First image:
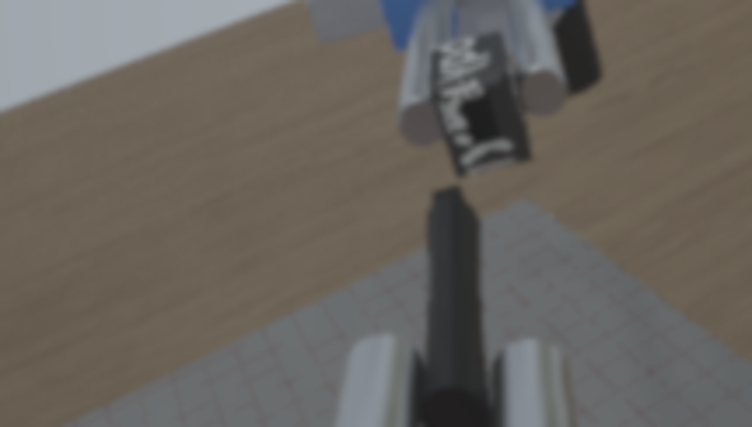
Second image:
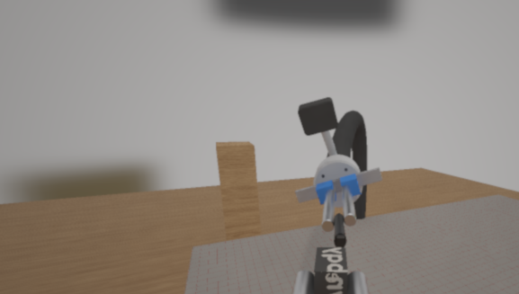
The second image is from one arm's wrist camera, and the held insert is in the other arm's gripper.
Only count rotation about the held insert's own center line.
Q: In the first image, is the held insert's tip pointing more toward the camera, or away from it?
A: away
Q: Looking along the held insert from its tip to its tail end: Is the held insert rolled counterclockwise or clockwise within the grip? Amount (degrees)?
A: clockwise, 17.7 degrees
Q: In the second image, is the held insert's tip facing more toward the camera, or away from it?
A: toward
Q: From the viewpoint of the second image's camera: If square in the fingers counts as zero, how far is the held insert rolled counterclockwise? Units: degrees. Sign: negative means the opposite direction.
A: -17.7
